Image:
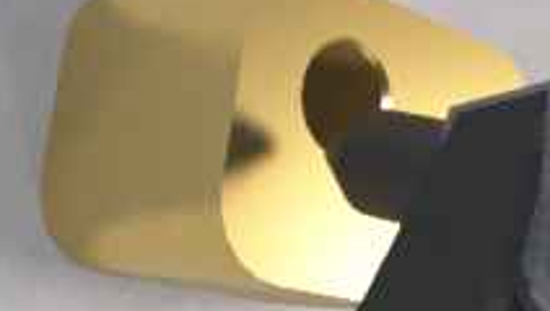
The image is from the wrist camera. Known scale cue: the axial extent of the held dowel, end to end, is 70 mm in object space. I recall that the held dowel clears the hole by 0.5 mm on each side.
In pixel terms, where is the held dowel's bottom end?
(336, 153)

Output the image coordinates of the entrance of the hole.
(347, 99)

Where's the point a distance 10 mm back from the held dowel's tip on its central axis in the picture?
(401, 167)

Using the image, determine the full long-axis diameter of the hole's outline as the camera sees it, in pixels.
112

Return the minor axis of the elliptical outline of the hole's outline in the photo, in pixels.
81

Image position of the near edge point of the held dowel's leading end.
(324, 153)

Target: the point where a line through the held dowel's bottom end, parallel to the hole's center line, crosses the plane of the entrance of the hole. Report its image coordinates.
(308, 153)

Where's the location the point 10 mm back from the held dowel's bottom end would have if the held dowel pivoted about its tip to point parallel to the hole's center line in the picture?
(405, 153)

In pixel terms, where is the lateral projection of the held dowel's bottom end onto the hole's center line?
(375, 99)

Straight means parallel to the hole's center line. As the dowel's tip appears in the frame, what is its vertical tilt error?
Tip tilted up

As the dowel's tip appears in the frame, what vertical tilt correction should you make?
Tip tilted down

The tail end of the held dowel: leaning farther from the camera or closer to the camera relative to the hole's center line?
closer

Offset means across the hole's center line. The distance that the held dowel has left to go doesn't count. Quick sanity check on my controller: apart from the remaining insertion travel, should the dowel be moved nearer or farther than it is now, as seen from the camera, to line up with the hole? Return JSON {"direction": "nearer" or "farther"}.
{"direction": "farther"}
